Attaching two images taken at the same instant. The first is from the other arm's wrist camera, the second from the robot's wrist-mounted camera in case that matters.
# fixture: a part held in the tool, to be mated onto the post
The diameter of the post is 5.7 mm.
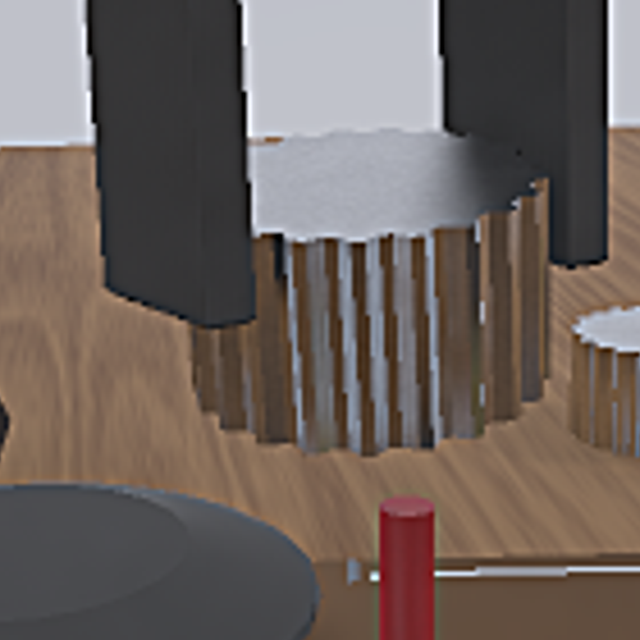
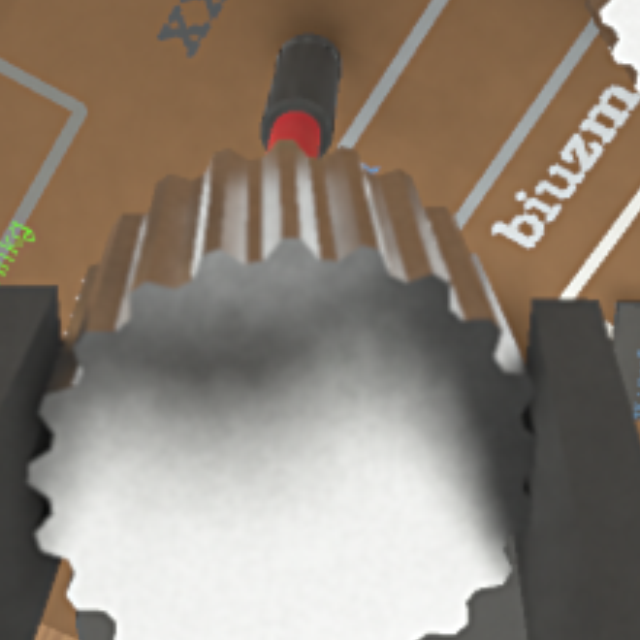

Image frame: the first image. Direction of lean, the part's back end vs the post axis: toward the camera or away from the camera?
Toward
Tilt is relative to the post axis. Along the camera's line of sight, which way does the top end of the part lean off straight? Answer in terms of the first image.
Toward the camera
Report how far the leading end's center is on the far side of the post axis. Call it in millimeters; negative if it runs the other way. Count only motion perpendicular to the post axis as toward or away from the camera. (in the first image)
+2
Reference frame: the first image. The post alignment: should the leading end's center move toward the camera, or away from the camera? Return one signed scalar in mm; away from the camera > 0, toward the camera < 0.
-2
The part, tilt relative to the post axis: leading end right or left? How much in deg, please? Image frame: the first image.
2 degrees right
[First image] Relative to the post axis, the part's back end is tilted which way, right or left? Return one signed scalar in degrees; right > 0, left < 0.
-2
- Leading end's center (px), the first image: (372, 376)
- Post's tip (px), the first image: (407, 505)
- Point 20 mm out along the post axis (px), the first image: (407, 316)
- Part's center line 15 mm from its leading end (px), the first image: (364, 236)
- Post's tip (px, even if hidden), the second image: (277, 231)
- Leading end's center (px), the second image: (286, 337)
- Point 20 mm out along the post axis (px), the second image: (255, 345)
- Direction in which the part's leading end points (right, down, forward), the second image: [-0.10, -0.24, 0.96]
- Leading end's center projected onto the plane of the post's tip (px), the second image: (297, 264)
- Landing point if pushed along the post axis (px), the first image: (372, 499)
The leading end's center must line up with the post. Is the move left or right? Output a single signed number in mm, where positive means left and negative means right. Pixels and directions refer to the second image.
+2
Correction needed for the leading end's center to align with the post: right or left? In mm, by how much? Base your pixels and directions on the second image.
2 mm left
